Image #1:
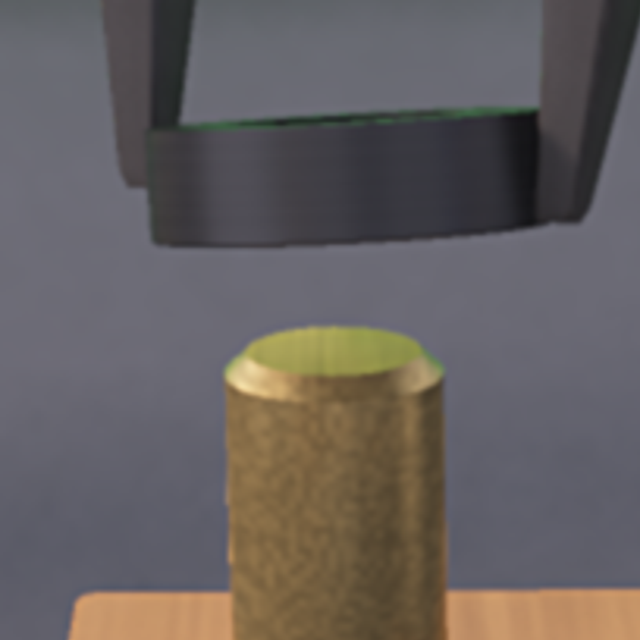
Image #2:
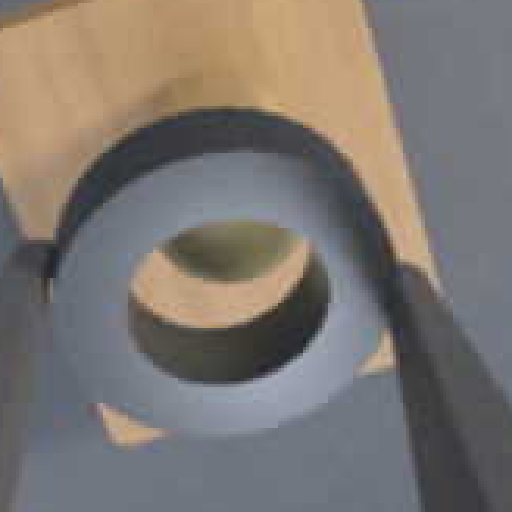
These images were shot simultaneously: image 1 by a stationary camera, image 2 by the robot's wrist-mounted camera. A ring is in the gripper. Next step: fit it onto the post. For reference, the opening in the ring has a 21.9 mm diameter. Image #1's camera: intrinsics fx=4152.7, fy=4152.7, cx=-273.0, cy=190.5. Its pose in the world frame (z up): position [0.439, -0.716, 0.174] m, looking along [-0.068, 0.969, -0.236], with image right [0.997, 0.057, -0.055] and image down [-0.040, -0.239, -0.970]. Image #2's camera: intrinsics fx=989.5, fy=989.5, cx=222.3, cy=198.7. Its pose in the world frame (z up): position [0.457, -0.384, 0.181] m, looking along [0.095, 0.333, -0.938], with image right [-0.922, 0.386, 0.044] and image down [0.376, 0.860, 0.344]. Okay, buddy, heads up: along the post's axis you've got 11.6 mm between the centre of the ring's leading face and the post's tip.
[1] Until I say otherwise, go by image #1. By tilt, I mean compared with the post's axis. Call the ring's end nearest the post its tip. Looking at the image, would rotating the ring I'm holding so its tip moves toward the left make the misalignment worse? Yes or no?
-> No
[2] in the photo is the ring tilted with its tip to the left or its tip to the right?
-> right
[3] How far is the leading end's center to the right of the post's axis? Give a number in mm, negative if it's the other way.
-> 2
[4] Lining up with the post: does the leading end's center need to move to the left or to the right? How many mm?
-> left, 2 mm
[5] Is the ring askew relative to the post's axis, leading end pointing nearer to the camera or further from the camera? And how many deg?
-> nearer, 11°
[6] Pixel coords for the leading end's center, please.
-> (351,233)
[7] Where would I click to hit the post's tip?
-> (333,350)
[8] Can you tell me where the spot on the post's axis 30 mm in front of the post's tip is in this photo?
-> (326,36)
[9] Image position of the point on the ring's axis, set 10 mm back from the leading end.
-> (345,125)
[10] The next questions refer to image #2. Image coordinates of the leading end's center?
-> (216,251)
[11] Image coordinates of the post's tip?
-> (229,217)
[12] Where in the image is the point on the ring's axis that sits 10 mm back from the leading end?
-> (228,303)
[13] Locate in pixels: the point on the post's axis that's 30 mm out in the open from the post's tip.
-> (244,328)
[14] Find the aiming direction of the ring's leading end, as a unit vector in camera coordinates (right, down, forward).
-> [-0.14, -0.50, 0.85]
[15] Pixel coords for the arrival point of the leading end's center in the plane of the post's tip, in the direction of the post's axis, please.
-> (213,215)
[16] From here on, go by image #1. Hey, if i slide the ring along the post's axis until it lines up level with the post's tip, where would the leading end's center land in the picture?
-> (353,353)
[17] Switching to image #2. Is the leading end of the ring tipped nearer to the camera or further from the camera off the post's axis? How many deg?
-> nearer, 11°
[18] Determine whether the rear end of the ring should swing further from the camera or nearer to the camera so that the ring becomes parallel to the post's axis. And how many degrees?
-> nearer, 11°
